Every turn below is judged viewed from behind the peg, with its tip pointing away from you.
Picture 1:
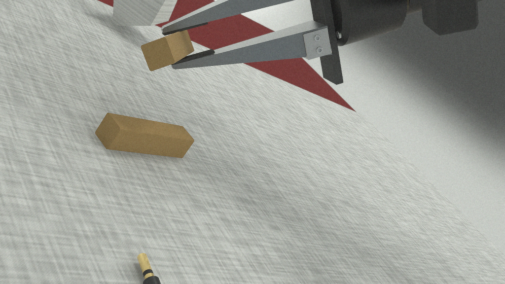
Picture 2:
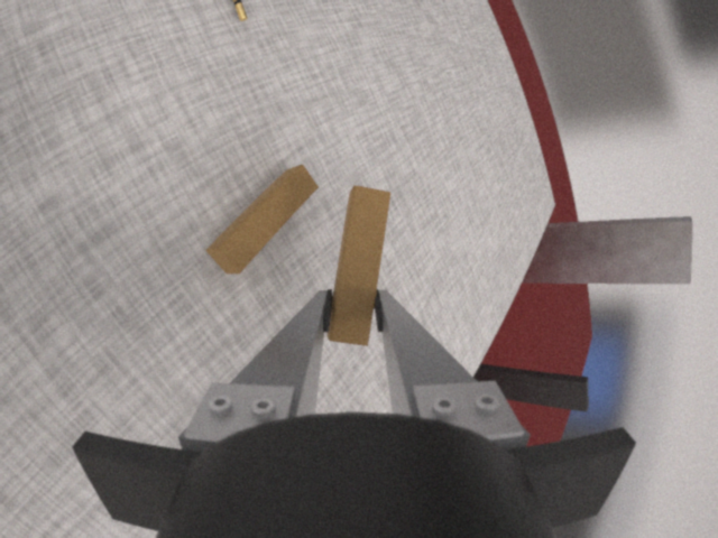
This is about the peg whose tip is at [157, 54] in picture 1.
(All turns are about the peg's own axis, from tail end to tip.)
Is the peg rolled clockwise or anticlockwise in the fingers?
Clockwise
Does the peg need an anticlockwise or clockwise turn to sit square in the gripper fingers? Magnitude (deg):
8 degrees anticlockwise
